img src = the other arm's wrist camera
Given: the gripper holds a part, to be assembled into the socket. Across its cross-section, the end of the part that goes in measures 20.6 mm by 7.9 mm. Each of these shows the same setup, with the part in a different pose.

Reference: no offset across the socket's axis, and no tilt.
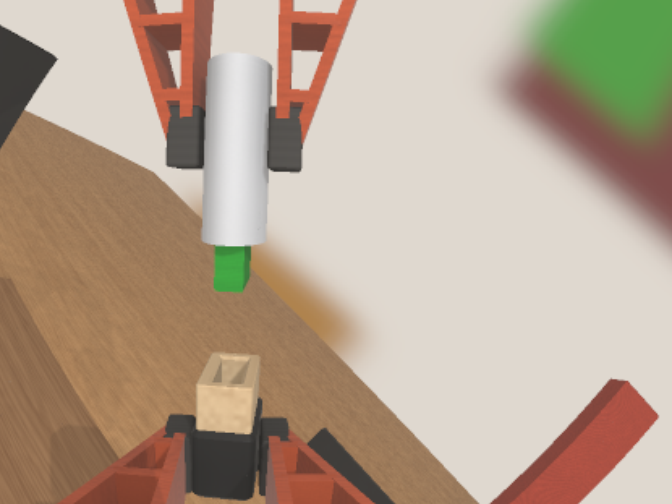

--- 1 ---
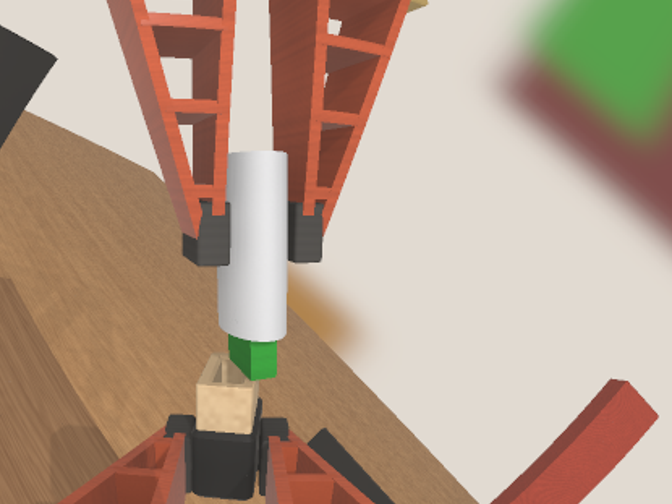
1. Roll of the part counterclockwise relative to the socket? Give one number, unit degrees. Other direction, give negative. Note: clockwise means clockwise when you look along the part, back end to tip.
25
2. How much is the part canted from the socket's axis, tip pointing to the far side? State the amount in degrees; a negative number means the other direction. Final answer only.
0
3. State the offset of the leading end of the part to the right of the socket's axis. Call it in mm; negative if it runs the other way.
6.3
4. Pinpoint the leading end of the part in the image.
(251, 368)
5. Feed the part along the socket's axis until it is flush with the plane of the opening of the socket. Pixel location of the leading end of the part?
(251, 369)
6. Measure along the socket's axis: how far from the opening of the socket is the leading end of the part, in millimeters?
0.5 mm

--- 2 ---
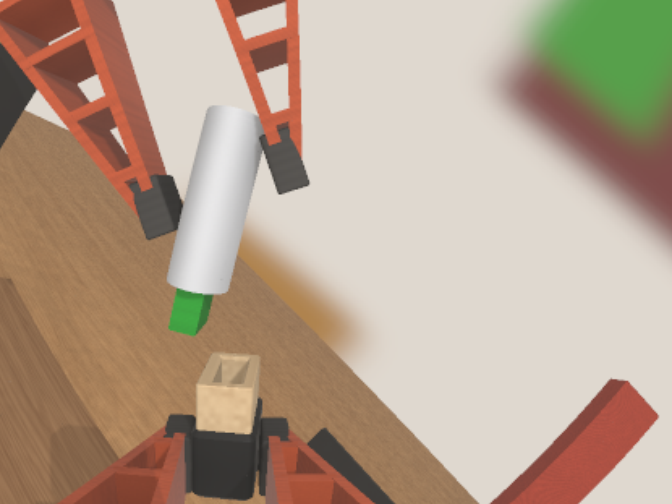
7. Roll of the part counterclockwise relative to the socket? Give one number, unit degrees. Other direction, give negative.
0
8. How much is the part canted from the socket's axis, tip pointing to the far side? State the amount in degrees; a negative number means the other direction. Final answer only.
-2
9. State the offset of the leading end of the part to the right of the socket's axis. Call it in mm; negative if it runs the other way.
-12.9
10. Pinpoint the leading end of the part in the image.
(188, 326)
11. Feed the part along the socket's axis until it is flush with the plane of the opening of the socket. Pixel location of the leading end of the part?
(188, 365)
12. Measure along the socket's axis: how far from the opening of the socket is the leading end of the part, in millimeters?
12.7 mm

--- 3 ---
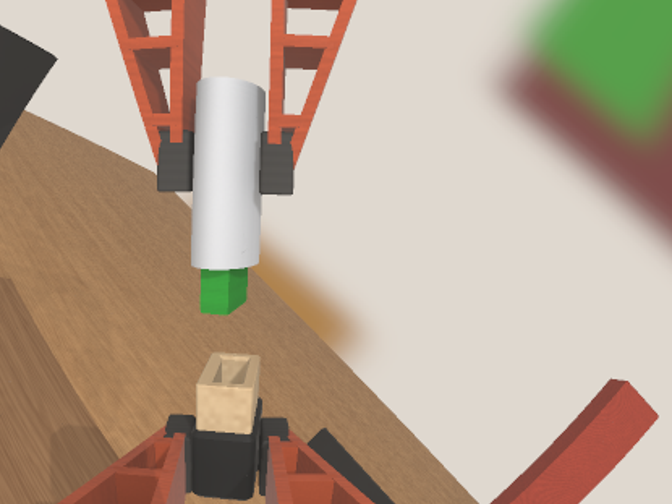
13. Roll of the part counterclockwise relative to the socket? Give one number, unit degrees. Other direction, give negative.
-9
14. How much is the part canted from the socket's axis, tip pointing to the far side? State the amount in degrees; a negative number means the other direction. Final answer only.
-1
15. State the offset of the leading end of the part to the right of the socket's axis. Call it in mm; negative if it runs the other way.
-2.2
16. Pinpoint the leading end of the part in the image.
(224, 307)
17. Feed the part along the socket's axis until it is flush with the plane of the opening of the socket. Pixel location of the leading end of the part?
(223, 369)
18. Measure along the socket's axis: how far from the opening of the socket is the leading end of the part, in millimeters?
19.3 mm

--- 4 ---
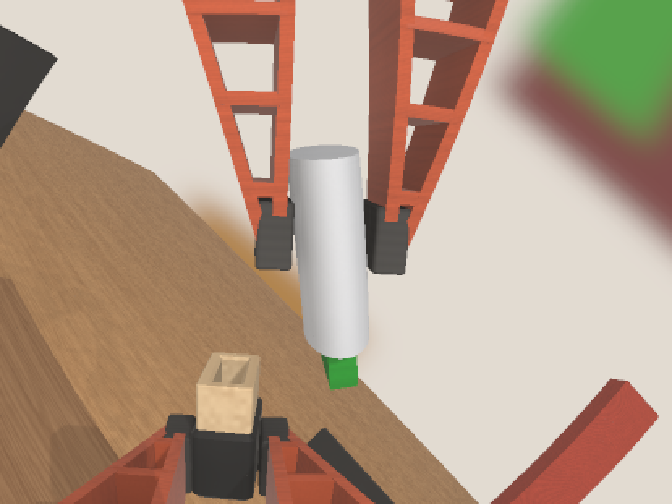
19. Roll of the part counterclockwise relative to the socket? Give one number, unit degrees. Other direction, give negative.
5
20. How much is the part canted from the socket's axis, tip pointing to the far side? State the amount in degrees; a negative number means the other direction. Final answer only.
11
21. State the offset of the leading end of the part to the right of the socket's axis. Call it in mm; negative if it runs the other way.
32.1
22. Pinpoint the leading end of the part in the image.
(337, 369)
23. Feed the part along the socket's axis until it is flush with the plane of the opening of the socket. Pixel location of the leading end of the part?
(337, 379)
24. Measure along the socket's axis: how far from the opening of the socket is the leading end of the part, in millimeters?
3.0 mm

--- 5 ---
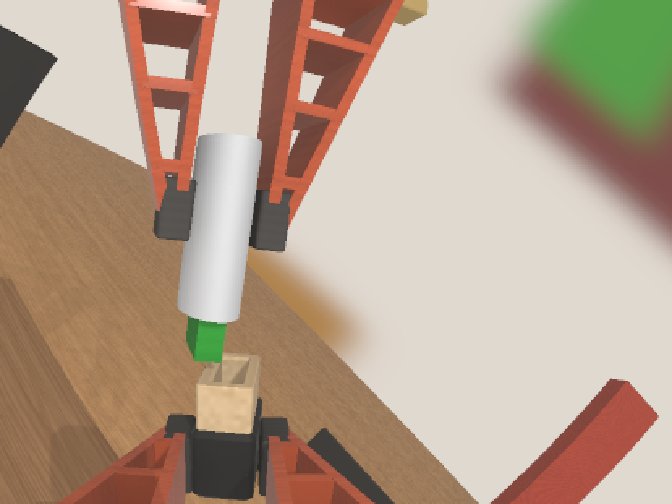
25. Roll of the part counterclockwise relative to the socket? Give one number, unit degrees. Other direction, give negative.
19
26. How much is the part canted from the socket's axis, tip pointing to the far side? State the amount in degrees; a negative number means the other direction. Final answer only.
-2
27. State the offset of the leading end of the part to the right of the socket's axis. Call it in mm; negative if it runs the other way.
-8.7
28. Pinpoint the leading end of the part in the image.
(202, 351)
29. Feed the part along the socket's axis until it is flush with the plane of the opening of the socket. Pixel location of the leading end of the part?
(202, 366)
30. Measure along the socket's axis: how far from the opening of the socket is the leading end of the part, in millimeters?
4.9 mm

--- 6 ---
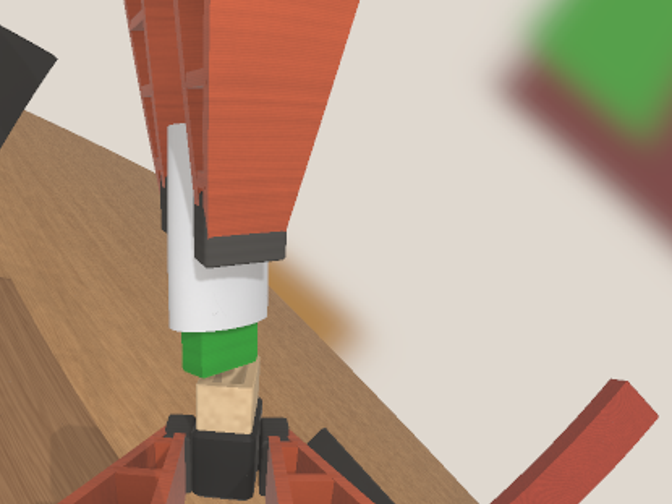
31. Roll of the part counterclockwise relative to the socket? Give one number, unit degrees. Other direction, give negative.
-38
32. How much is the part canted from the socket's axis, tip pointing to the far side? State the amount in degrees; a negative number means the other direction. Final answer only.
-2
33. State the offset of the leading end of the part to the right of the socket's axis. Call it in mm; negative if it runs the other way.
-2.8
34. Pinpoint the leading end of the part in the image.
(220, 366)
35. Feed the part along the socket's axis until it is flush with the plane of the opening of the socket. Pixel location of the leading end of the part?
(220, 386)
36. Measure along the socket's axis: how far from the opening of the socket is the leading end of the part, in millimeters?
5.9 mm

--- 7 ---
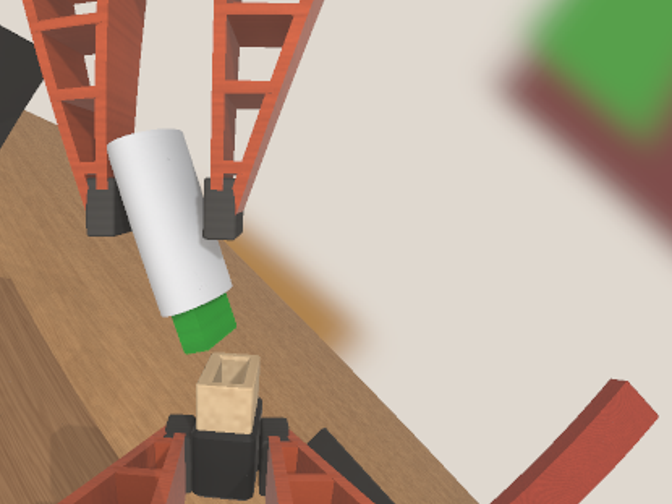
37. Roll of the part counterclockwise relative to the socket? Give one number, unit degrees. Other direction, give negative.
-18
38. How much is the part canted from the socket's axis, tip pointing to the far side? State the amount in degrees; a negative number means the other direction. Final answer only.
-4
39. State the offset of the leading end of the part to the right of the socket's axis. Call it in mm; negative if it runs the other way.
-5.7
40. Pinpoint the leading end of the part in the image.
(212, 340)
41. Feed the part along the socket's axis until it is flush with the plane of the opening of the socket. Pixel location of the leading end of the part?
(212, 367)
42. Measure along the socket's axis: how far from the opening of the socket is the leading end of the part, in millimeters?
8.5 mm
